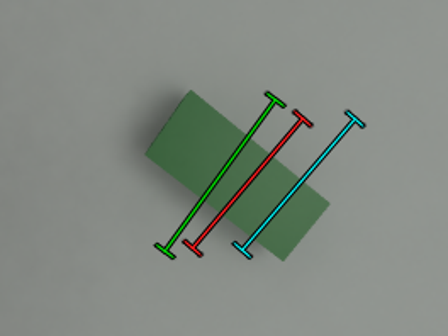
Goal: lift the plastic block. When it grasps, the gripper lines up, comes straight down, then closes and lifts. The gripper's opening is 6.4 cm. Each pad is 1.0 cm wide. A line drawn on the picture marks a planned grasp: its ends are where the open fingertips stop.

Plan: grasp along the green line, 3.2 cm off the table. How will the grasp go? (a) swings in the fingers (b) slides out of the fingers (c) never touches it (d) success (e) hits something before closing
c
